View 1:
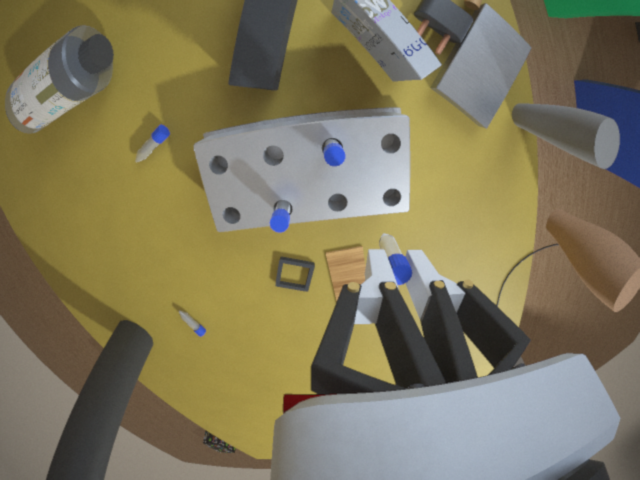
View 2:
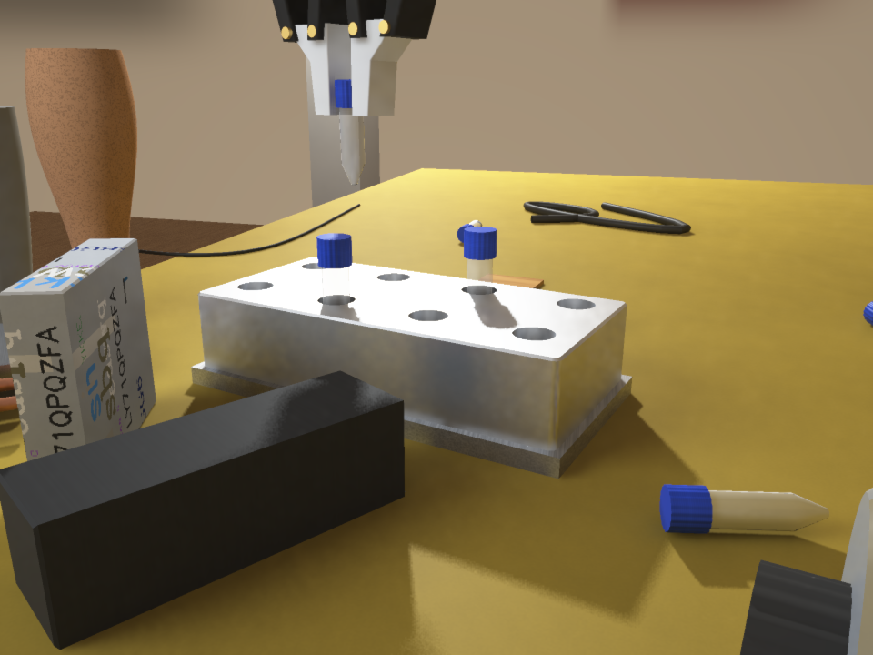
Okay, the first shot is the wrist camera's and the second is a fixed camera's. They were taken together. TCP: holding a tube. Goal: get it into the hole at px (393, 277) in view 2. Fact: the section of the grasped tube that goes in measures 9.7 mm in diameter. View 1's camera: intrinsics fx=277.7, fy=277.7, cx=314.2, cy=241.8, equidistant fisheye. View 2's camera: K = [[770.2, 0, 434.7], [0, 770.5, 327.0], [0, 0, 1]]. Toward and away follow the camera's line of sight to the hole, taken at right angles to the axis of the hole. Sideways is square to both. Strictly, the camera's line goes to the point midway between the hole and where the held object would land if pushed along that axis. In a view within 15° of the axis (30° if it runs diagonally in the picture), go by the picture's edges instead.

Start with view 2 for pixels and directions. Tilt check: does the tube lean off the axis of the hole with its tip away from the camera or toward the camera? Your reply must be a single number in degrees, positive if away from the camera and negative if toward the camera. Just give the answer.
2.3

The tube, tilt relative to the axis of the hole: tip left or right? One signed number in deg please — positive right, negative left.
0.5

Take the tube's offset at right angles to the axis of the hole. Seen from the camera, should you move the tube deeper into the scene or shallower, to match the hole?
Shallower
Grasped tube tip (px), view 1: (384, 235)
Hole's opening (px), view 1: (337, 202)
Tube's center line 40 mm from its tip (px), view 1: (399, 274)
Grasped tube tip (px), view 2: (354, 184)
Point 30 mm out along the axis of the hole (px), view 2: (392, 202)
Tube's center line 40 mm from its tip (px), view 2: (350, 82)
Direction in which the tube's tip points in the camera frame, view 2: [0.00, 0.94, 0.35]
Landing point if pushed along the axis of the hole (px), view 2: (356, 265)
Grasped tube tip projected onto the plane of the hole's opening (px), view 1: (373, 211)

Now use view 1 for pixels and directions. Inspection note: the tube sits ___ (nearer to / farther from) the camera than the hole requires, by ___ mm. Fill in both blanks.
Farther from, 15 mm
